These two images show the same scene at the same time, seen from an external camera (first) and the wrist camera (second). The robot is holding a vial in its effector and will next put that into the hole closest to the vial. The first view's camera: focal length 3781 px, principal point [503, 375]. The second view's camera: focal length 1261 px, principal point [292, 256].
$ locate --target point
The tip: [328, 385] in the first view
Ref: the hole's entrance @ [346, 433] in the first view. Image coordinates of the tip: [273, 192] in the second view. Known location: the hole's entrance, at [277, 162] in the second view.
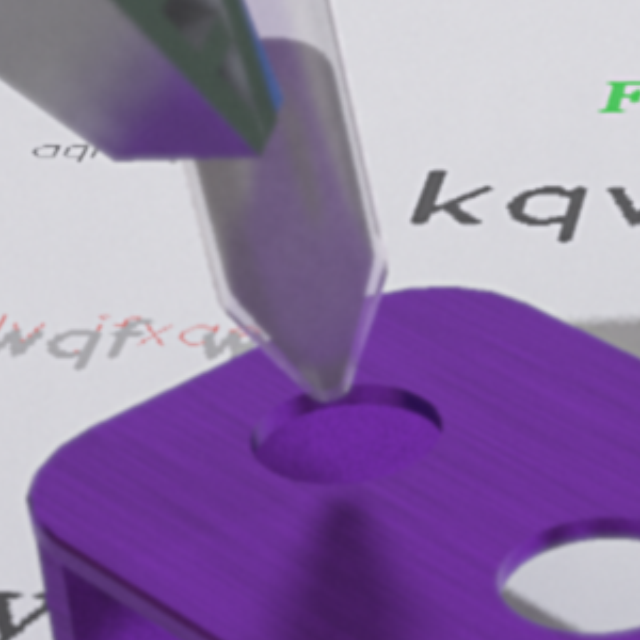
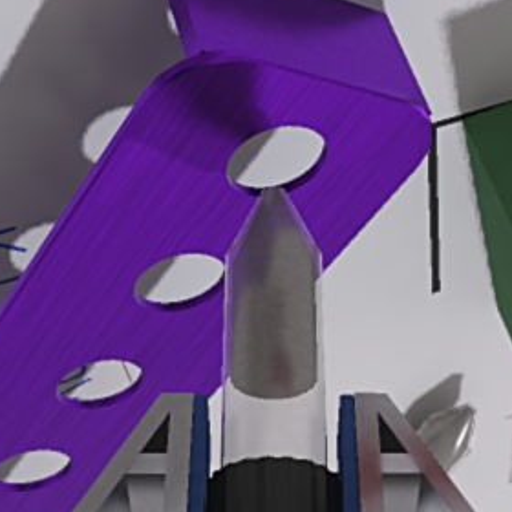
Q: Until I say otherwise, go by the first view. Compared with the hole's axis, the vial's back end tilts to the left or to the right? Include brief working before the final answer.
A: Tip at [328, 385]
20 mm back along its center line: [276, 169]
If it were straight, that would be at [297, 124]
The difference has a component of 25.5 px to the left
At about 15.36 px/mm, that's 25.5 / 15.36 = 1.7 mm
Its back end leans asin(1.7 / 20) = 5° that way, so its tip points to the right
Final answer: Left

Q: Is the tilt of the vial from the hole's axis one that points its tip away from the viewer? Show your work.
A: If it were straight, the vial would be seen about 60° from end-on
It's seen about 46° from end-on
Its back end leans 60 - 46 = 14° toward the viewer, so its tip points away from the viewer
Final answer: Yes

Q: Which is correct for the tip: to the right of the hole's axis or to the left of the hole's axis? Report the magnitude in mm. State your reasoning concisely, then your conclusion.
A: Tip at [328, 385], hole at [346, 433]
Gap along the axis ≈ 4.8 mm
Pushed straight in, it lands at [335, 445]
Its miss has a component of 12.2 px to the left
Scale that way ≈ 14.46 px/mm
Offset = 12.2 / 14.46 = 0.8 mm
Final answer: 0.8 mm left

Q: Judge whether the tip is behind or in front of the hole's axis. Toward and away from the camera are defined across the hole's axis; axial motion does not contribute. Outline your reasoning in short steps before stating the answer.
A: The first view: tip at [328, 385], hole at [346, 433]
The second view: tip at [273, 192], hole at [277, 162]
Let g be the gap along the axis, d the offset away from the first view's camera, and s the offset to the right in the first view
s ≈ -0.8 mm
In the first view it looks 3.4 mm out along the axis: 0.86 g + 0.51 d = 3.4
In the second view it looks -1.6 mm across the axis (right is positive): 0.99 d + 0.17 s = -1.6
Solving: g = 4.8 mm, d = -1.5 mm
Final answer: In front
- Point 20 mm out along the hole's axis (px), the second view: [320, 285]
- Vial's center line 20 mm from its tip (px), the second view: [273, 326]
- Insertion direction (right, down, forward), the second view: [-0.26, -0.78, 0.57]
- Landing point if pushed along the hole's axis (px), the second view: [264, 164]
